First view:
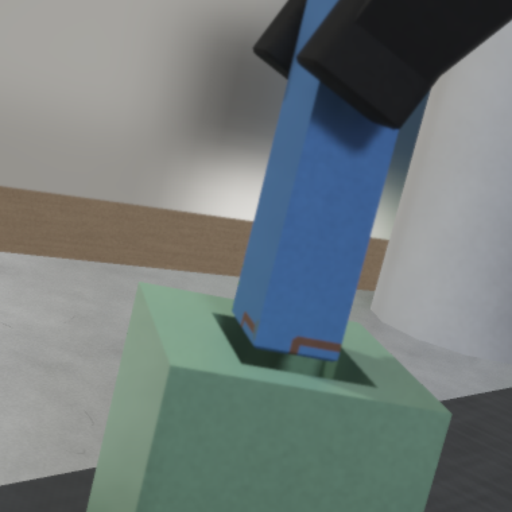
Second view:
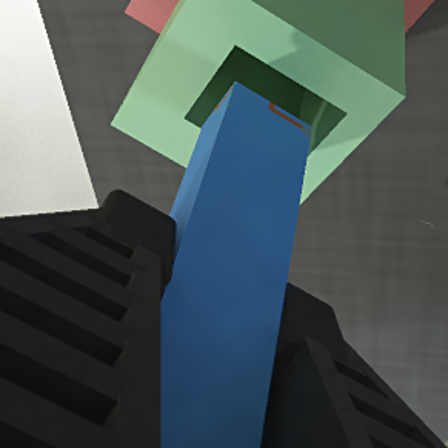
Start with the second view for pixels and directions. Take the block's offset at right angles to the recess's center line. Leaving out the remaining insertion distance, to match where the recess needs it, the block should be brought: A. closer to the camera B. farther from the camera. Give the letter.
A

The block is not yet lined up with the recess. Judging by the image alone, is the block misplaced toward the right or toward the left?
Toward the left
